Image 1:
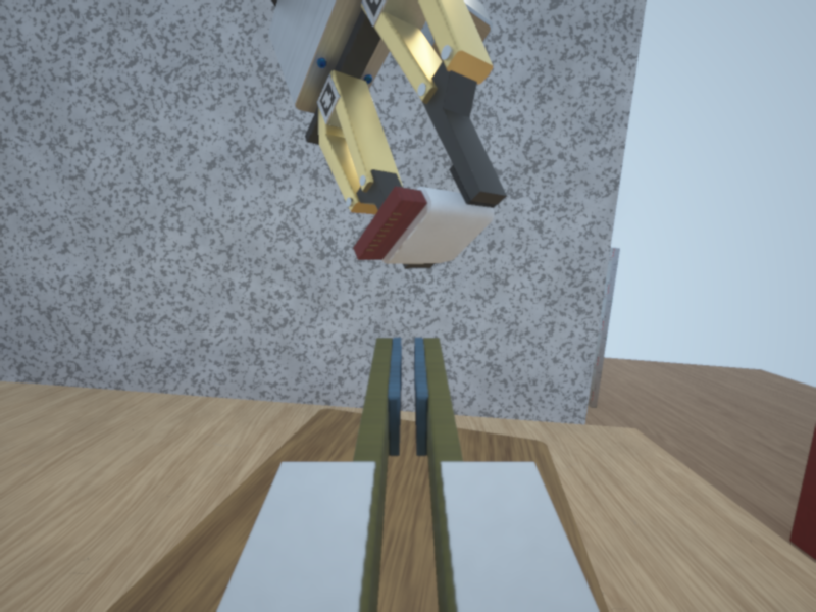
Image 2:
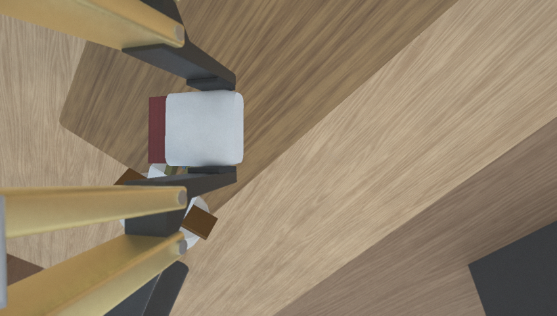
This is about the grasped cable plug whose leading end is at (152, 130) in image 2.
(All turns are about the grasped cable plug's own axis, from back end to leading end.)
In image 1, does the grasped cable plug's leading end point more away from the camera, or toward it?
Toward
